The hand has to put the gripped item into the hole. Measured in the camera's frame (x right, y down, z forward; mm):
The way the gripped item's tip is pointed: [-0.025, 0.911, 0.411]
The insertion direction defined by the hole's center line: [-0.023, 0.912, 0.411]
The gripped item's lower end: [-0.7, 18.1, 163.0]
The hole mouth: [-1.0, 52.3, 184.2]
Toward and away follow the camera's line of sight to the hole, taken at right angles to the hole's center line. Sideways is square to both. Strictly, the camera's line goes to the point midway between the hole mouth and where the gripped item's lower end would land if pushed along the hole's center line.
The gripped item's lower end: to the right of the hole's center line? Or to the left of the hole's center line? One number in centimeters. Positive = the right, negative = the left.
-0.1
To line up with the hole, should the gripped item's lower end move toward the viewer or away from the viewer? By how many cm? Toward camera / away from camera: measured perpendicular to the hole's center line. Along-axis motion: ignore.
away, 0.5 cm
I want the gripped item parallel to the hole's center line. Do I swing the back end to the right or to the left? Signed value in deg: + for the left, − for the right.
0
